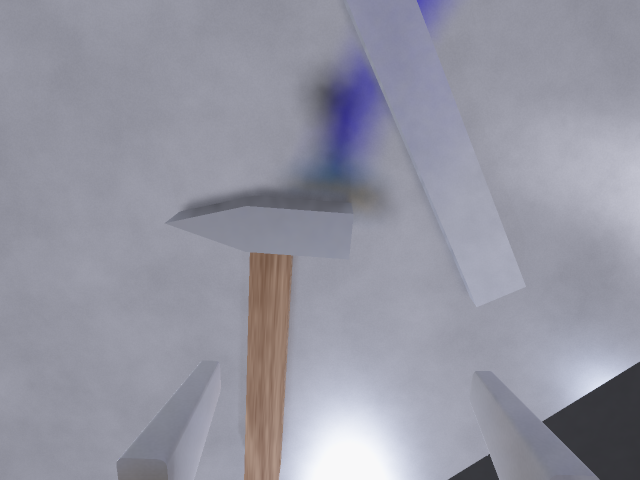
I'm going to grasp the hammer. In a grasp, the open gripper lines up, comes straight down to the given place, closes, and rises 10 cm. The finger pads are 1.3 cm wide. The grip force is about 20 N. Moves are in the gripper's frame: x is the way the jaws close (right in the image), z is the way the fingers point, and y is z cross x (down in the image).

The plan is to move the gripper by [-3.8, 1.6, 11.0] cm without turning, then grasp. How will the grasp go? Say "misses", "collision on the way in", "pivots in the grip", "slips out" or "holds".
holds
